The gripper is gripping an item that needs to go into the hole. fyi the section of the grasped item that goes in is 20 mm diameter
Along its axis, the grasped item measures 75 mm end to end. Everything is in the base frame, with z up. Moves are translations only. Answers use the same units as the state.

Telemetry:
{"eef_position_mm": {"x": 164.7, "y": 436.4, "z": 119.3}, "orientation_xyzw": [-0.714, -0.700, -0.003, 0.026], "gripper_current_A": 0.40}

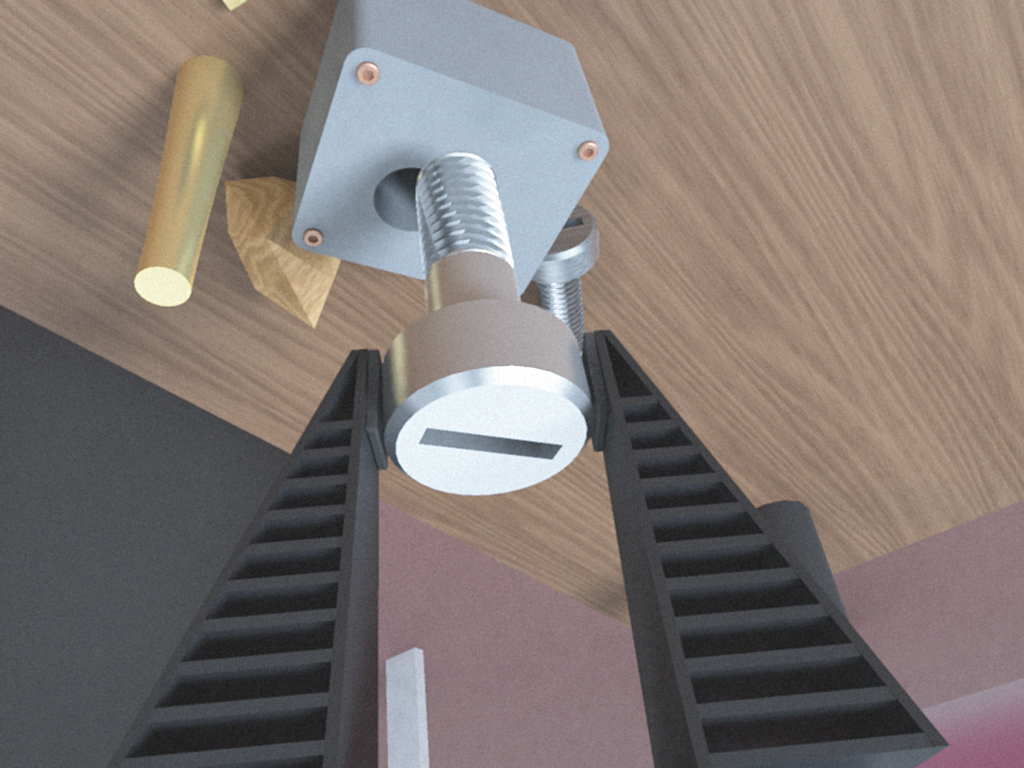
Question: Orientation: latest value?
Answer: [-0.714, -0.700, -0.003, 0.026]
